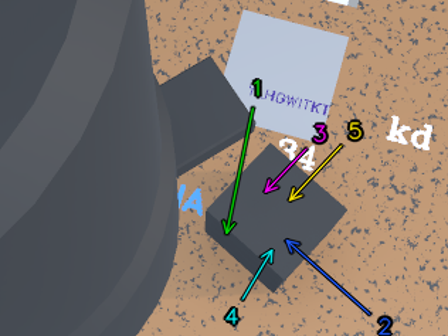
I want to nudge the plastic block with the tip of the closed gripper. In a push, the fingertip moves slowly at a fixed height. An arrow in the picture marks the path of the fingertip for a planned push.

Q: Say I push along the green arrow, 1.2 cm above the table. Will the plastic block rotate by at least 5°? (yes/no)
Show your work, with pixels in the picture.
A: The push goes from [253, 107] to [226, 233].
In the picture, it goes mostly down.
The center of mass is at [271, 221]. Projected to the push's height, it's at [269, 226].
The push's line passes left of the center of mass.
Pushing down, left of the center of mass, turns it counterclockwise.
Answer: yes
